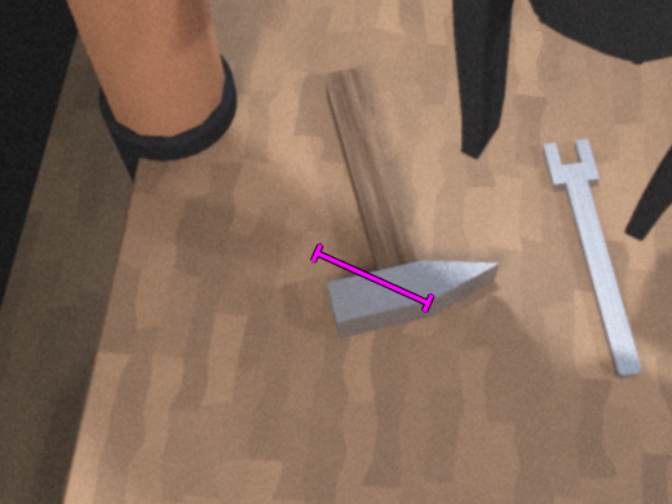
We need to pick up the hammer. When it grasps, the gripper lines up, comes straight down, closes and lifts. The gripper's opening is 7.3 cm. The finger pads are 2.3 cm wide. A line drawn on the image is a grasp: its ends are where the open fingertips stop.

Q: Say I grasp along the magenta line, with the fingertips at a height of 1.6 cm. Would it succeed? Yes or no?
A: No
